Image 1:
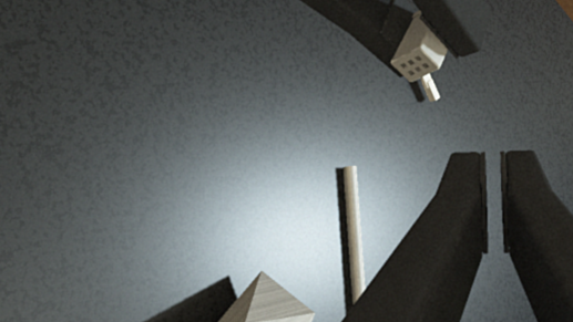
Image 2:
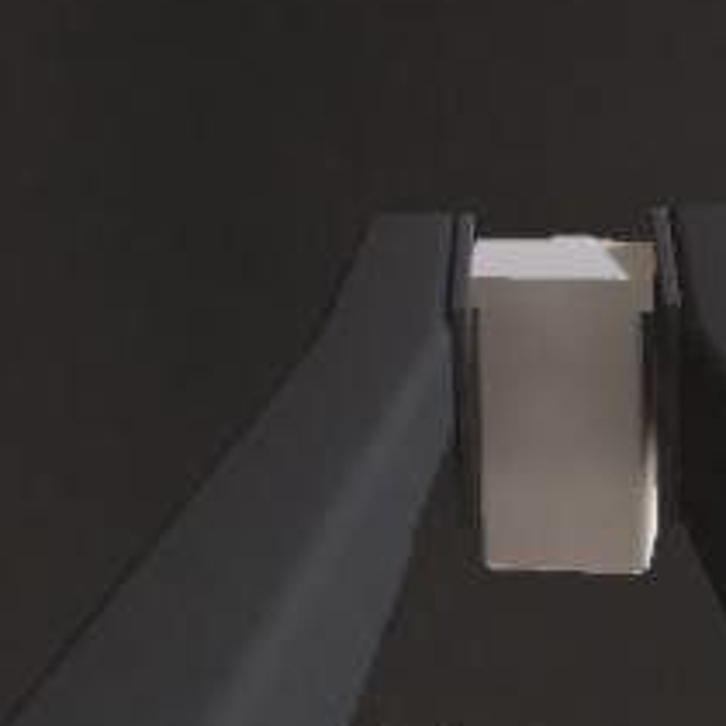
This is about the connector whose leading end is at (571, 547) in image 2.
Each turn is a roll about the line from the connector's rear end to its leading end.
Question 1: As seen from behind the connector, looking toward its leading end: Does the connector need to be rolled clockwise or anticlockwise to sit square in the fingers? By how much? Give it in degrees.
Anticlockwise, 8°
